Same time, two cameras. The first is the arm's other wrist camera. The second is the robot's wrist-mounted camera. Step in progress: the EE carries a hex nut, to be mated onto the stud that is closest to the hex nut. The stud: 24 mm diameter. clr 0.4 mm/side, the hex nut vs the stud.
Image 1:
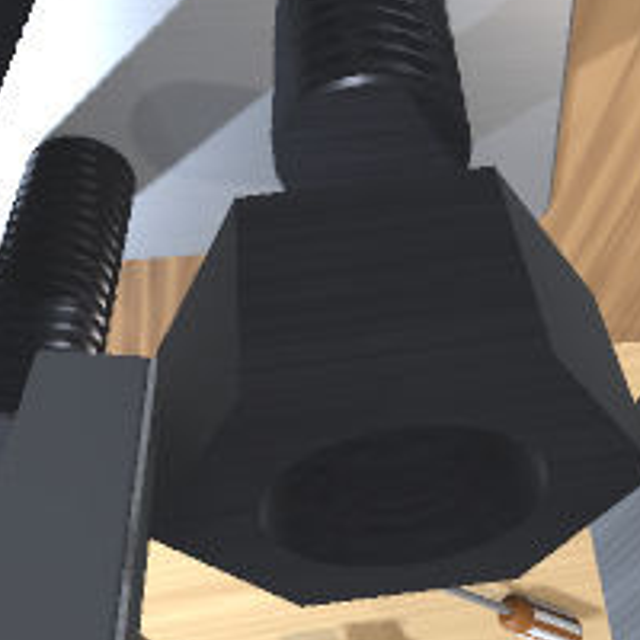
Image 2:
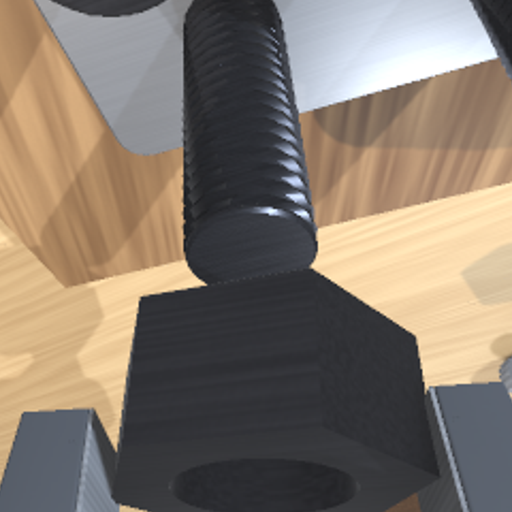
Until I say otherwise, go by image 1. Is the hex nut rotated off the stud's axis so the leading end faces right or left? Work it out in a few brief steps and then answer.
Leading end at (376, 319)
20 mm back along its center line: (404, 499)
If it were straight, that would be at (389, 499)
The difference has a component of 15.2 px right
At about 11.66 px/mm, that's 15.2 / 11.66 = 1.3 mm
Its rear end leans asin(1.3 / 20) = 4° that way, so its leading end points left
So: left

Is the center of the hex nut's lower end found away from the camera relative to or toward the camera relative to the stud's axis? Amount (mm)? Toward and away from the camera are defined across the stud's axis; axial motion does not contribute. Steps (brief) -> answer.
Image 1: leading end at (376, 319), stud at (372, 161)
Image 2: leading end at (262, 354), stud at (251, 257)
Let g be the gap along the axis, d the offset away from image 1's camera, and s the offset to the right in image 1
s ≈ -0.9 mm
In image 1 it looks 15.9 mm out along the axis: 0.65 g + 0.76 d + 0.01 s = 15.9
In image 2 it looks 14.6 mm out along the axis: 0.78 g - 0.62 d + 0.14 s = 14.6
Solving: g = 21.1 mm, d = 2.8 mm
So: away, 2.8 mm

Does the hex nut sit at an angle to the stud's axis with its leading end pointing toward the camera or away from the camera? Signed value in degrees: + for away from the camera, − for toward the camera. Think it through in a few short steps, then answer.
If it were straight, the hex nut would be seen about 51° from end-on
It's seen about 51° from end-on
Its rear end leans 51 - 51 = 0°
So: 0
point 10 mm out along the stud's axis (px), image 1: (377, 221)
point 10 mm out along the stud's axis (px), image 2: (255, 304)
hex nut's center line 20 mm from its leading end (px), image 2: (263, 487)
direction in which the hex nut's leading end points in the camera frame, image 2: [0.02, -0.84, 0.54]
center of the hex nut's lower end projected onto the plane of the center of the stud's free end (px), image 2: (252, 245)
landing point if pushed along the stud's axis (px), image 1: (366, 179)

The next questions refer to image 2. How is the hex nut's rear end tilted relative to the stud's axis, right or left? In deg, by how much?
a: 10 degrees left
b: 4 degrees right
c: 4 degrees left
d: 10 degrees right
c

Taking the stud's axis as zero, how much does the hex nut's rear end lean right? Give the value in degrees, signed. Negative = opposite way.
-4
